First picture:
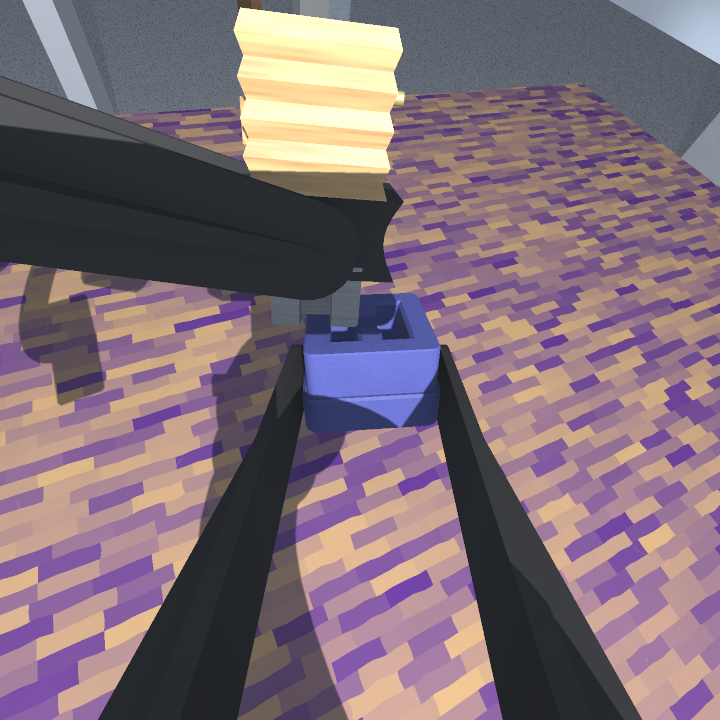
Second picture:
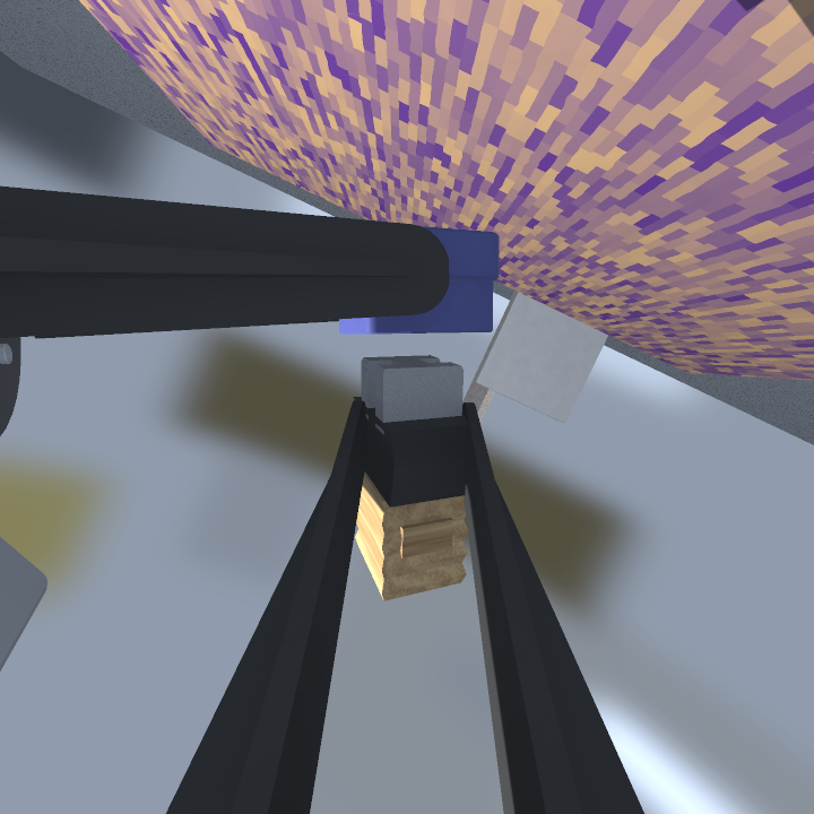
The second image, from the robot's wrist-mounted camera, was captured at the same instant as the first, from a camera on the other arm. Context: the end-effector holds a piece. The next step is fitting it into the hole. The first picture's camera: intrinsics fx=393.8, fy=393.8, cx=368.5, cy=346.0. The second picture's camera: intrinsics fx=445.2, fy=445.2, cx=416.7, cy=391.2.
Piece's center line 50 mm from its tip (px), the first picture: x=320, y=94
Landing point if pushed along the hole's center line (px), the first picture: x=317, y=331
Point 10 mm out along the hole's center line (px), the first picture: x=367, y=288
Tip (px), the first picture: x=316, y=308
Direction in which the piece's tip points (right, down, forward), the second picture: [0.02, -0.98, -0.21]
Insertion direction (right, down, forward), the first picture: [0.00, 0.85, 0.53]
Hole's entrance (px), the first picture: x=367, y=319

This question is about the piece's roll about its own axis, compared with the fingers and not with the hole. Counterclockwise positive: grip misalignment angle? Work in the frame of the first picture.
-21°

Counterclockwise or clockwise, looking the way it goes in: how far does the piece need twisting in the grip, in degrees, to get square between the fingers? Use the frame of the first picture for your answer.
counterclockwise, 21 degrees
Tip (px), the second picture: x=410, y=361

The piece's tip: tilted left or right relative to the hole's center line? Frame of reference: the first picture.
Left

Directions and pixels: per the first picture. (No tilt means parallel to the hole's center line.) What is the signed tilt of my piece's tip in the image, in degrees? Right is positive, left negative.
-5°

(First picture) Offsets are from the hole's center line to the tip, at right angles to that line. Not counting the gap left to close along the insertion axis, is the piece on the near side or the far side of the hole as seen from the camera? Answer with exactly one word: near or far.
near
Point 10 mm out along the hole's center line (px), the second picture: x=411, y=366
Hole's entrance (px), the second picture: x=411, y=333
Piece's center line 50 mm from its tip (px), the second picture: x=407, y=530
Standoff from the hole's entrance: 7.4 mm
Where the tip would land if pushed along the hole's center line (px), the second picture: x=409, y=333
